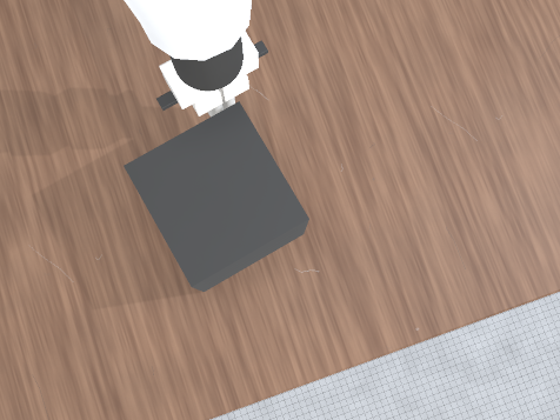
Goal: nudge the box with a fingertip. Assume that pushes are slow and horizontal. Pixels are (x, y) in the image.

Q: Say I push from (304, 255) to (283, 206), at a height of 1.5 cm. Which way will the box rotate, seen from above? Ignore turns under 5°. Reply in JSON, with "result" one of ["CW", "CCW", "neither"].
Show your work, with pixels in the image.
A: In the image, it goes mostly up.
The center of mass is at (220, 202). Projected to the push's height, it's at (223, 208).
The push's line passes right of the center of mass.
Pushing up, right of the center of mass, turns it counterclockwise.
Answer: {"result": "CCW"}
